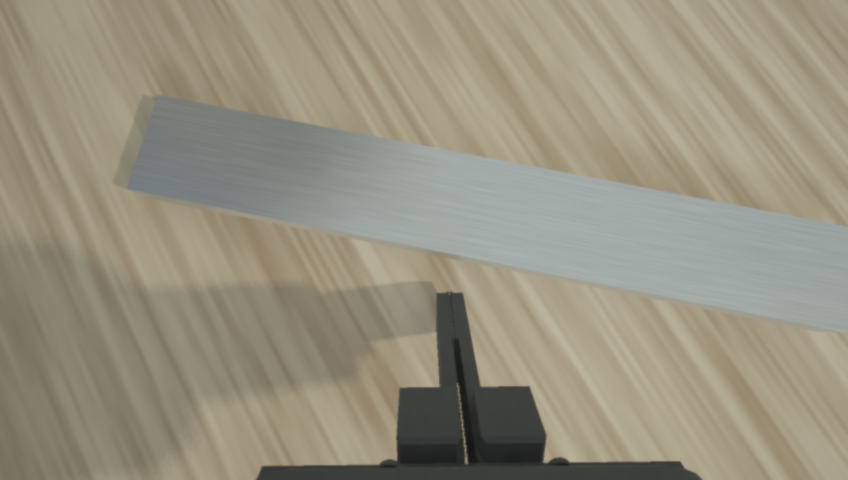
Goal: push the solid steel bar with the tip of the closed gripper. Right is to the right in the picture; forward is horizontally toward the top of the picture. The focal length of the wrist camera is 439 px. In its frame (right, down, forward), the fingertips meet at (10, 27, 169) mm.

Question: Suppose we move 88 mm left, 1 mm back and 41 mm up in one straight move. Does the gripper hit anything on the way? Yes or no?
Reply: No

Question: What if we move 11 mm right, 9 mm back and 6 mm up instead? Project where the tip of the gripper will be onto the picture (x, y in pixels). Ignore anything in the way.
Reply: (481, 335)
